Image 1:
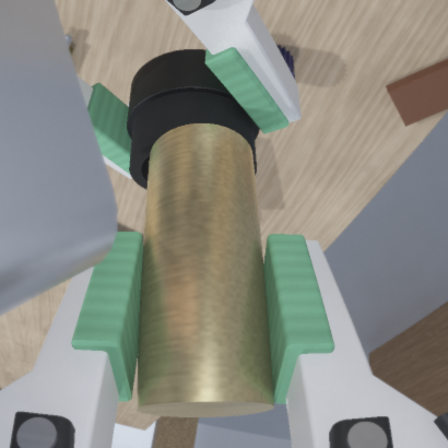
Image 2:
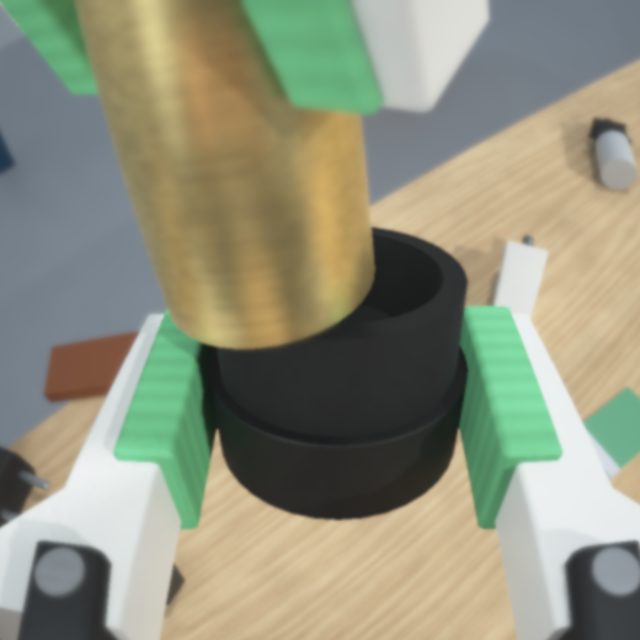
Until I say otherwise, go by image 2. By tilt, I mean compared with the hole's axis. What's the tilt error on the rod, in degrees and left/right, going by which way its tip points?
6.5° right
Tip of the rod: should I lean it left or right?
Left.
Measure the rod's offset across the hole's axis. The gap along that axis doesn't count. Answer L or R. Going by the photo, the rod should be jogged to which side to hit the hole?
R
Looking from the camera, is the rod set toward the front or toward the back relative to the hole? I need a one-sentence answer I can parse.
It is set toward the front.
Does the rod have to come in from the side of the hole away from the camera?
No
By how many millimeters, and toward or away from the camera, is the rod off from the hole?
6.5 mm toward the camera.
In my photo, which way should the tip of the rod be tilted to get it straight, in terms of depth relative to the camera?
Toward the camera
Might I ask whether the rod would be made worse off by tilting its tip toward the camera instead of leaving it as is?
No
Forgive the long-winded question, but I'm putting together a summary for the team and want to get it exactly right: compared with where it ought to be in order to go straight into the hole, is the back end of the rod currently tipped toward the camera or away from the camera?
Toward
